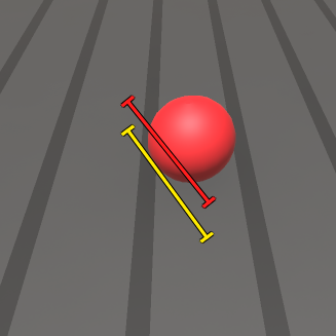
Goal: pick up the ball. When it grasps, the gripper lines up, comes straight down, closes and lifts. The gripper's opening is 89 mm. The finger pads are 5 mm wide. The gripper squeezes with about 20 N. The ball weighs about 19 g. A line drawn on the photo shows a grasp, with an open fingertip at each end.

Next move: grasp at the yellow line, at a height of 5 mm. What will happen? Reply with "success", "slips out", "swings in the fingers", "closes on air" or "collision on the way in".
slips out
